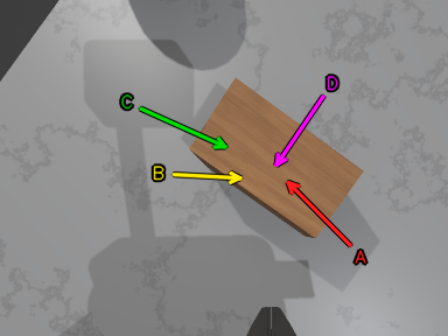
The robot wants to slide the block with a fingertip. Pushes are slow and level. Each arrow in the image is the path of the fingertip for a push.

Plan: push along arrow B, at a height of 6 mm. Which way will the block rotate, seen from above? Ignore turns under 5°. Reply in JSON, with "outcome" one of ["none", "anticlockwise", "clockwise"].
{"outcome": "clockwise"}
